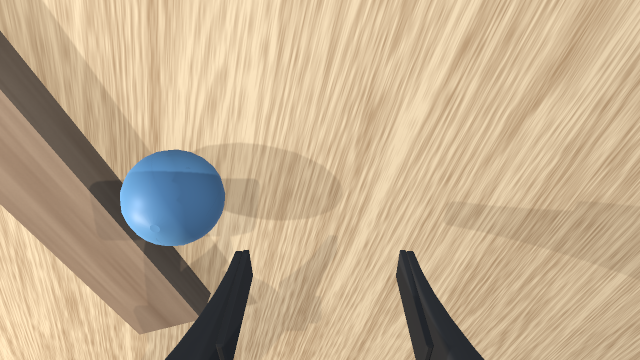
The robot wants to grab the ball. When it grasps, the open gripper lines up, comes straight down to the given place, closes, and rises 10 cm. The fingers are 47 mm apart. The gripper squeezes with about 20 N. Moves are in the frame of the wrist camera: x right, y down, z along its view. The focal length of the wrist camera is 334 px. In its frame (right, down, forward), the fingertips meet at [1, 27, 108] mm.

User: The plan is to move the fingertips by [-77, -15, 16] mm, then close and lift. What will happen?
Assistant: A finger hits the ball on the way in.

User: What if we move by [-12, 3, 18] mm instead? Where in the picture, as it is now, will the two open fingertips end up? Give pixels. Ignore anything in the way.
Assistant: [229, 258] and [355, 258]

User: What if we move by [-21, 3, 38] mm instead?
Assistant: [222, 248] and [329, 248]
